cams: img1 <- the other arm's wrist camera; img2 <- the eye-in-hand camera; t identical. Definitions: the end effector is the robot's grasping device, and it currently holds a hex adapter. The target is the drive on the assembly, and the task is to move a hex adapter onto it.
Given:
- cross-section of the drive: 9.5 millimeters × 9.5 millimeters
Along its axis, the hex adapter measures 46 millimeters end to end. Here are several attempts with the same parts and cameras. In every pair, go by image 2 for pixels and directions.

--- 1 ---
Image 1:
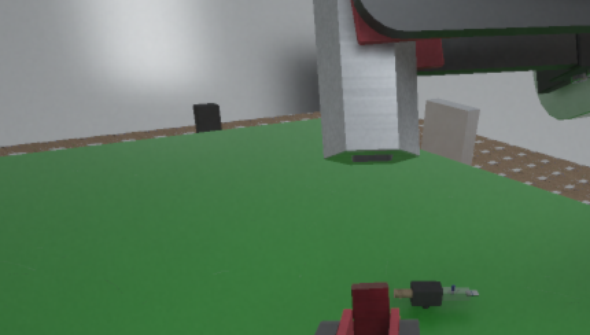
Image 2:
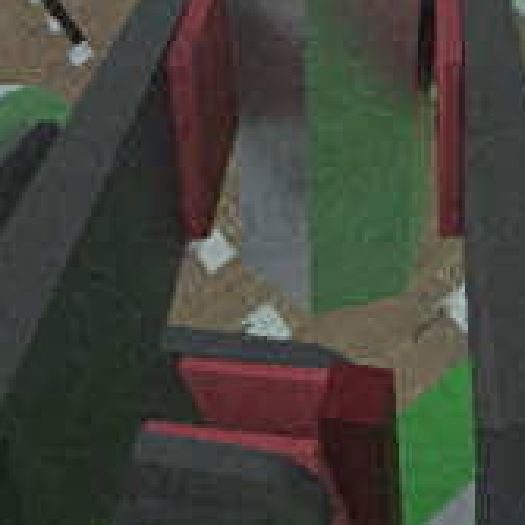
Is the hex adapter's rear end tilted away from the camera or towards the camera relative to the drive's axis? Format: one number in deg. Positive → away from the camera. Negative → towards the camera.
-1
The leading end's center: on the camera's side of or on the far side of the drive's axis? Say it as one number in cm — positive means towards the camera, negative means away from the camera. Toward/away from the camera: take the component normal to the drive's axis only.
+0.21
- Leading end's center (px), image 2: (336, 244)

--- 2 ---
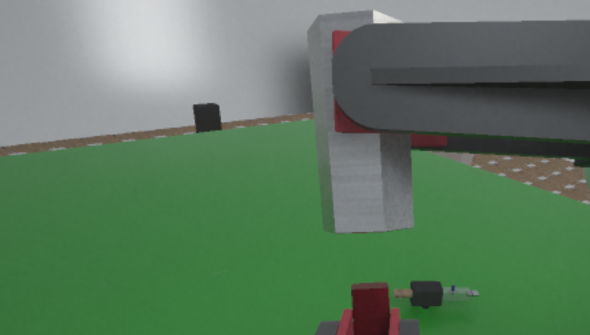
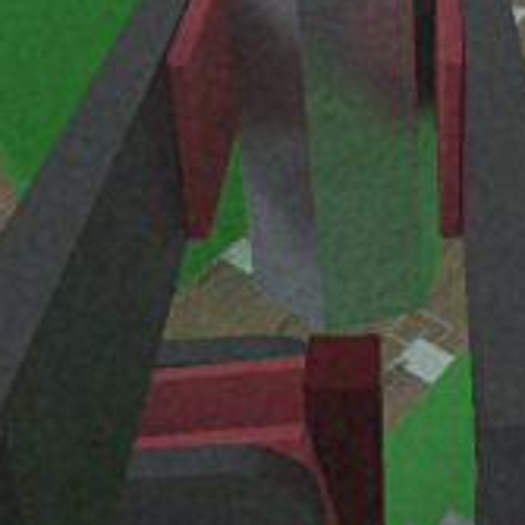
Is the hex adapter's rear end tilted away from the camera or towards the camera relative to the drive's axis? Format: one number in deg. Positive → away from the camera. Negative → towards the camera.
+1
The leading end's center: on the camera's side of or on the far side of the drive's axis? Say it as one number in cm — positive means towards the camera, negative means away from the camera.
+0.04
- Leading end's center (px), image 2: (351, 269)

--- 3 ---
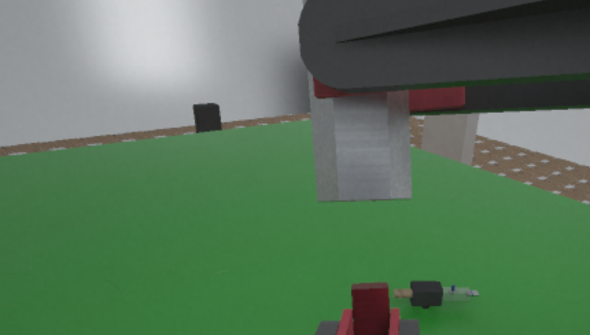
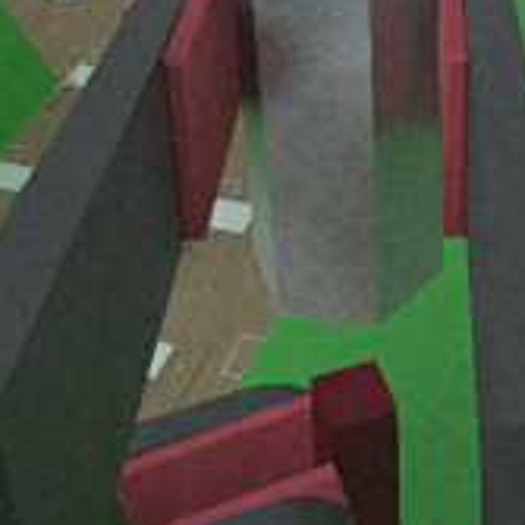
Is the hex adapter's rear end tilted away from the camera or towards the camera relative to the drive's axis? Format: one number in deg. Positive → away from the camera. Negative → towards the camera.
0
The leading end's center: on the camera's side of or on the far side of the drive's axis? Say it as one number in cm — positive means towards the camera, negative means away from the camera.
-0.01
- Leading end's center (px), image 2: (347, 263)

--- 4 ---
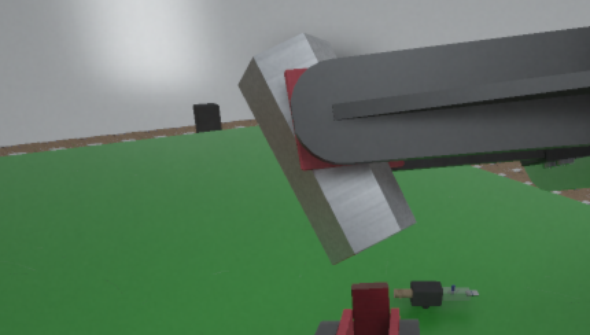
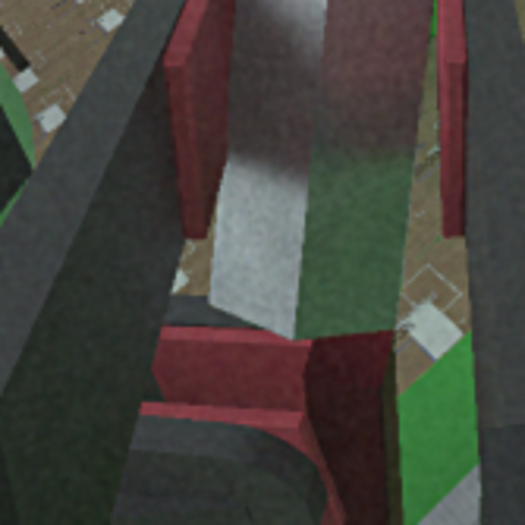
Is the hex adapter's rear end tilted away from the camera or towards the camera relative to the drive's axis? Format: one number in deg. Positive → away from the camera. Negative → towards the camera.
+22
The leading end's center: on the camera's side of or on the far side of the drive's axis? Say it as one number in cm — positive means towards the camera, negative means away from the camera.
+0.07
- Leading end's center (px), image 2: (309, 295)

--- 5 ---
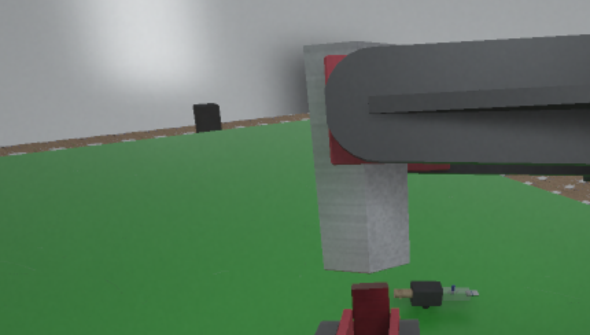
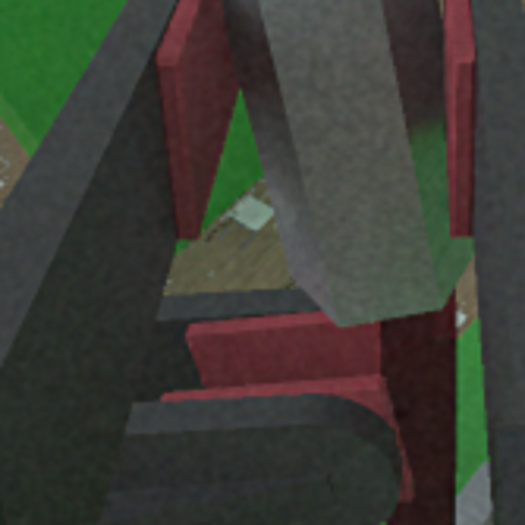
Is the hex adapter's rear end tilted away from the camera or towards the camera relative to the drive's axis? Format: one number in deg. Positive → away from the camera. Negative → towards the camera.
+1
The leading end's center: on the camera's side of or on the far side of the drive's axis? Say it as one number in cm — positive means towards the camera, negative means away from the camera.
-0.09
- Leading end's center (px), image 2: (386, 262)

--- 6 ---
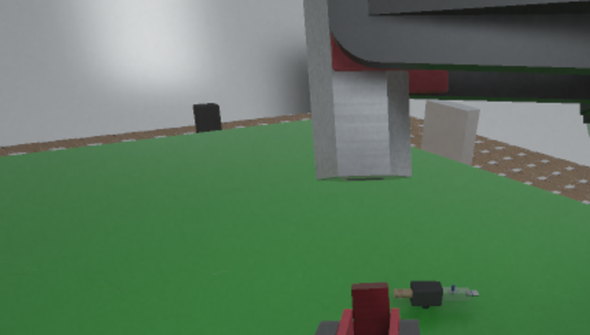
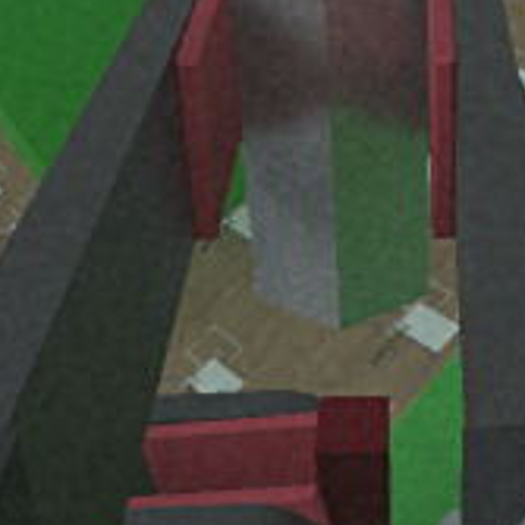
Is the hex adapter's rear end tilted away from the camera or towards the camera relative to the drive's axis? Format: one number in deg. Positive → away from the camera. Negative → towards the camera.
0
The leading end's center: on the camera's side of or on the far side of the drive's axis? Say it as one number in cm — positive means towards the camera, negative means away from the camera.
0.00
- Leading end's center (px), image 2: (345, 264)
